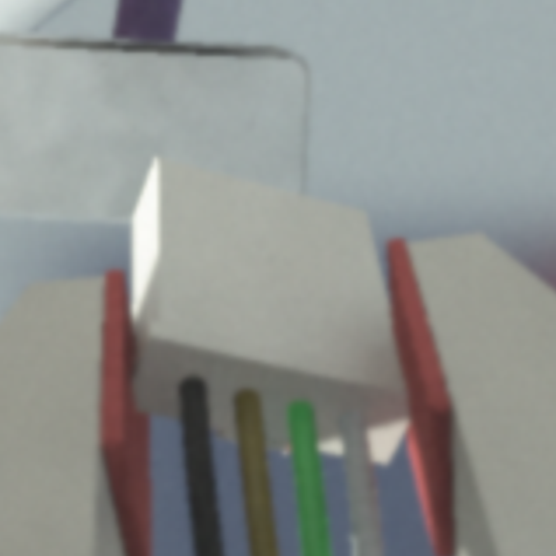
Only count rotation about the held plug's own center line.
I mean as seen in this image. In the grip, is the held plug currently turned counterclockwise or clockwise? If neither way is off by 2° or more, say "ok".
clockwise
